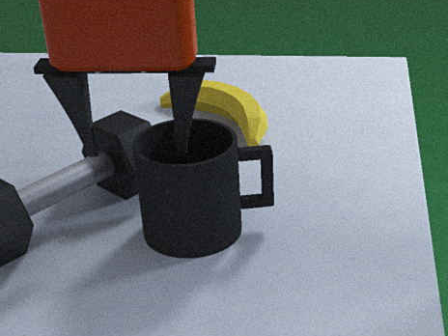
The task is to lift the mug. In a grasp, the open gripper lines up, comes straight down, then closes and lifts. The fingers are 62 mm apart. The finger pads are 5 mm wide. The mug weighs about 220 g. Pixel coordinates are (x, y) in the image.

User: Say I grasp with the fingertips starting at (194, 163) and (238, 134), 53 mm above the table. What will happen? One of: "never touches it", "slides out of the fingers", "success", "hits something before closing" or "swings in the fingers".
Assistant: success
